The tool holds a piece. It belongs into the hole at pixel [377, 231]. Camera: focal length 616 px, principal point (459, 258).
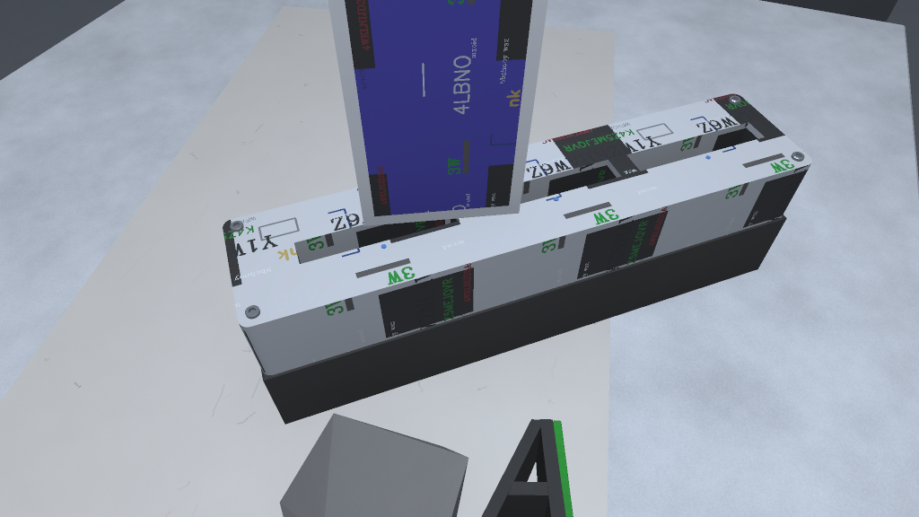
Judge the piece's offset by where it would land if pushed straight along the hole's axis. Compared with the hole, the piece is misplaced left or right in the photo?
Right
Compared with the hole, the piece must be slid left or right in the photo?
Left
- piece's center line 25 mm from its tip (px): (440, 165)
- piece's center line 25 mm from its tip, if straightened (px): (439, 163)
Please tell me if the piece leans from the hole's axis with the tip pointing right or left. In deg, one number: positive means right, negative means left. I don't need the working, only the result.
-1
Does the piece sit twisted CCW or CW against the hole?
It sits twisted 13° CW.
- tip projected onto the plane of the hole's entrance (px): (441, 214)
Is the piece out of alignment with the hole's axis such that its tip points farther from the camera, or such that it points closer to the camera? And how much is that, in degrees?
2 deg farther
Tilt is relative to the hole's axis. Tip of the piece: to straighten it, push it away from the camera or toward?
Toward
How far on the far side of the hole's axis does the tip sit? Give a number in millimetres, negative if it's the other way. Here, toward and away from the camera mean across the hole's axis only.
5.7
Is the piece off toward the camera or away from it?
away
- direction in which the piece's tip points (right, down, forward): [-0.02, 0.62, 0.79]
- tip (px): (441, 211)
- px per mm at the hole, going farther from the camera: 1.9
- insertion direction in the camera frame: [0.01, 0.65, 0.76]
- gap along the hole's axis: 2.0 mm
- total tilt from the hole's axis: 3 deg
